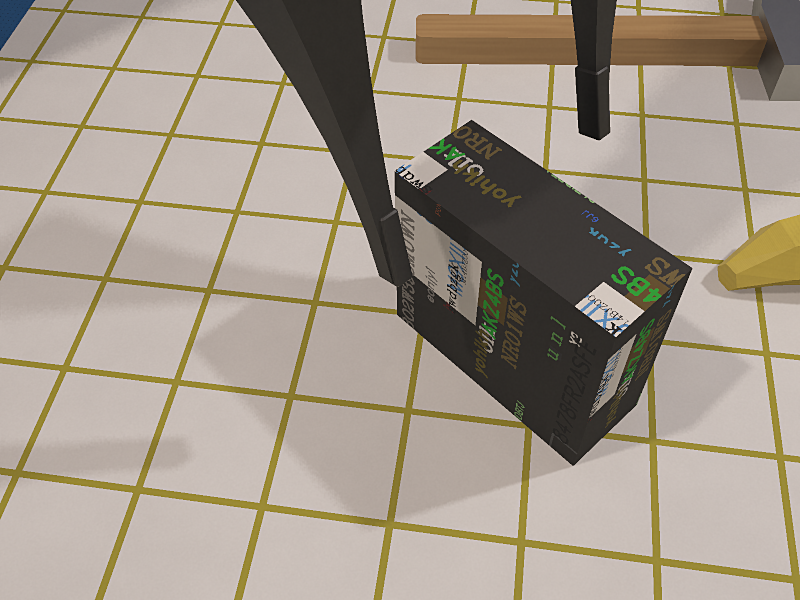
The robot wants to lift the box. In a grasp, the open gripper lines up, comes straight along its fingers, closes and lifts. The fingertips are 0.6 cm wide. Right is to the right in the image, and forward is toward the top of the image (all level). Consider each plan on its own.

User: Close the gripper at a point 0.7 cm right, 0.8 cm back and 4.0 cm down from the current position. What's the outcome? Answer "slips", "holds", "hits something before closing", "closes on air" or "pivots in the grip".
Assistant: holds

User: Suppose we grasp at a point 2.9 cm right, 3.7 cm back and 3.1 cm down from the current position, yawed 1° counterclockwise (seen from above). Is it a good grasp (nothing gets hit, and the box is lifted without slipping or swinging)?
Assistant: Yes.

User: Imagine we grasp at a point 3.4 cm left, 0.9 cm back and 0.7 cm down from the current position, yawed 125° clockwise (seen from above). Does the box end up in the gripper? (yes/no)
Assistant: no

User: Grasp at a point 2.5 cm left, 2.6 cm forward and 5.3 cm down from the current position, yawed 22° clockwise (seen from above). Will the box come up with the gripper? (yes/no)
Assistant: no
